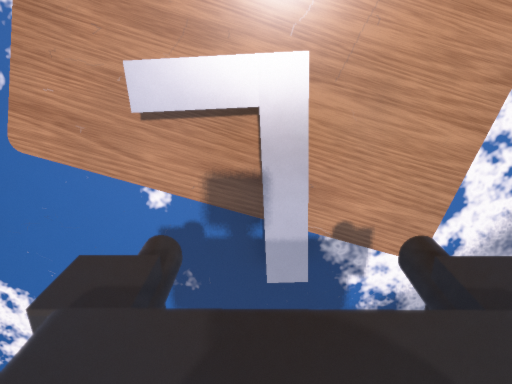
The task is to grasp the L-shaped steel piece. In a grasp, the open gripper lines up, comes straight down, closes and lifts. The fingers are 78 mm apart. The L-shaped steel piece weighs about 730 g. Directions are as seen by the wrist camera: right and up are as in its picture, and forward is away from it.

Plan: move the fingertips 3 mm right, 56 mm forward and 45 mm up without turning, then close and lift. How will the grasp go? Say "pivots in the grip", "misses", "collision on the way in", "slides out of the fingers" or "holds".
misses

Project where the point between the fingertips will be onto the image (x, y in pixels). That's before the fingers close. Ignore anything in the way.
[284, 149]

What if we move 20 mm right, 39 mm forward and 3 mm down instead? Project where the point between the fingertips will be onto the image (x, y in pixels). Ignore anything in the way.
[322, 244]

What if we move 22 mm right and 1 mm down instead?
[350, 256]
